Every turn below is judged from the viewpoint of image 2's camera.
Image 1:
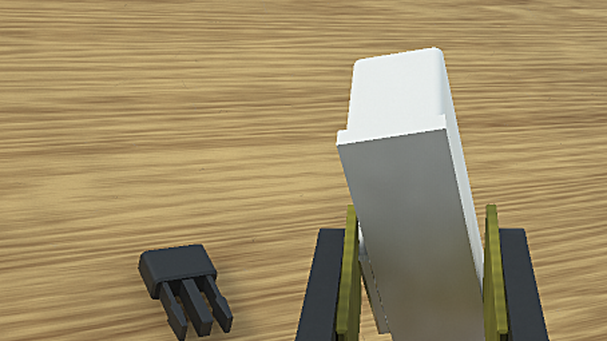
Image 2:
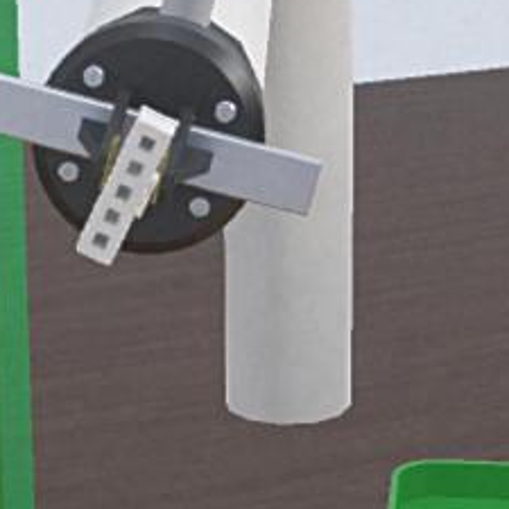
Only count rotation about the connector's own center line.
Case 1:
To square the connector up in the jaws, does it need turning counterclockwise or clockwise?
Counterclockwise
